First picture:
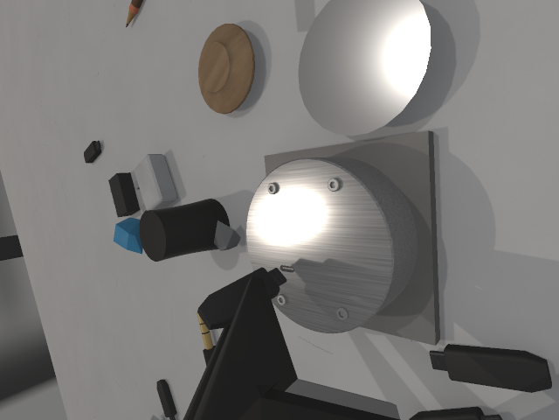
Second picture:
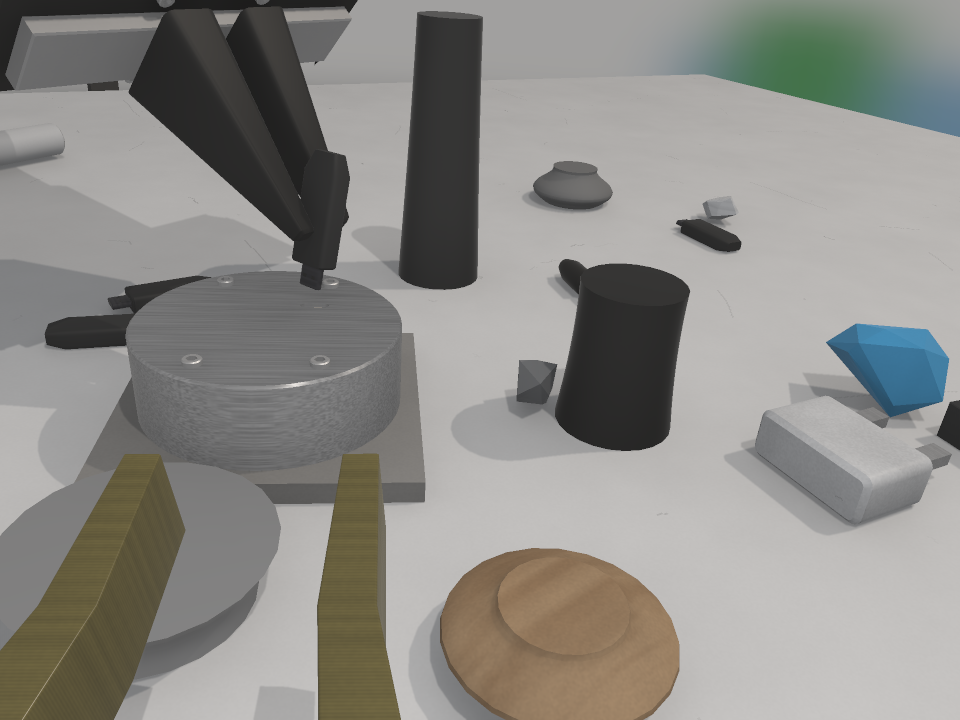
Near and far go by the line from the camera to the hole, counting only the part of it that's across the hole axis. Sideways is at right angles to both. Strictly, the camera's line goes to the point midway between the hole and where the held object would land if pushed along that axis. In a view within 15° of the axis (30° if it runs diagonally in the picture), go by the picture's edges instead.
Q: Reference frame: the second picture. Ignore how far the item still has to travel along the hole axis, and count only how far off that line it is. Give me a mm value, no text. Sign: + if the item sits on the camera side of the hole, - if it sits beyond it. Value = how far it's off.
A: -1.1
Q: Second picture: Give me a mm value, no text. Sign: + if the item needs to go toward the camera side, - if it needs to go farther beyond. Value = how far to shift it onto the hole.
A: 1.1
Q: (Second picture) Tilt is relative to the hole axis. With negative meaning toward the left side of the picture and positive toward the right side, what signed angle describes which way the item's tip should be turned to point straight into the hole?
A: +10°
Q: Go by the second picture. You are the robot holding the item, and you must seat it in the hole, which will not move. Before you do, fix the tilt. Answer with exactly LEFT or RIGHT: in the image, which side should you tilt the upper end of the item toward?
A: LEFT
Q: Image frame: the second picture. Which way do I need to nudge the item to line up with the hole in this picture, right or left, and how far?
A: Right, 1.2 mm
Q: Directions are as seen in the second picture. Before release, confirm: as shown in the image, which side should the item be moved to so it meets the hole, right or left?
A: Right
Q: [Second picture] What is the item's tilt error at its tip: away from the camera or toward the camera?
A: The tip is off by 10° toward the camera.
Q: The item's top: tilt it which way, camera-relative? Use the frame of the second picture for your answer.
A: Toward the camera.
